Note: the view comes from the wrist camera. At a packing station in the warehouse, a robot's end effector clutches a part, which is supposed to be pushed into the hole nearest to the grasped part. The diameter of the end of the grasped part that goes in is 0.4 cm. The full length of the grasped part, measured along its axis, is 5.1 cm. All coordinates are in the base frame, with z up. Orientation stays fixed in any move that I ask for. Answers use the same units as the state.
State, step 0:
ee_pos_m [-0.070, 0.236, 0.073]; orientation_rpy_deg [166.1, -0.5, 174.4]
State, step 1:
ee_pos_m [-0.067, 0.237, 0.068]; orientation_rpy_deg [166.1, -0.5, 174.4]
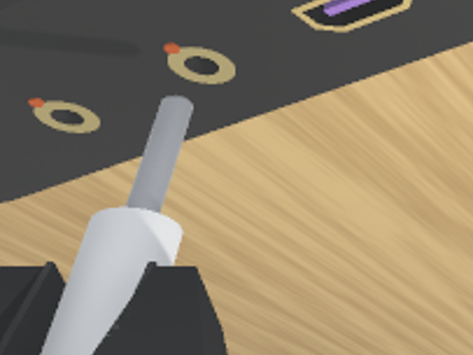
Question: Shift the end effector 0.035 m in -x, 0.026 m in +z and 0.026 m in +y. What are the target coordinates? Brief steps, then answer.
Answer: Now at [-0.067, 0.237, 0.068]
Move by [-0.035, 0.026, 0.026]
x: -0.067 - 0.035 = -0.102
y: 0.237 + 0.026 = 0.263
z: 0.068 + 0.026 = 0.094
Answer: [-0.102, 0.263, 0.094]
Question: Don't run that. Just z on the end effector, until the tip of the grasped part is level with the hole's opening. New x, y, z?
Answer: [-0.067, 0.237, 0.061]
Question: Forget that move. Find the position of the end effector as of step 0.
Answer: [-0.070, 0.236, 0.073]
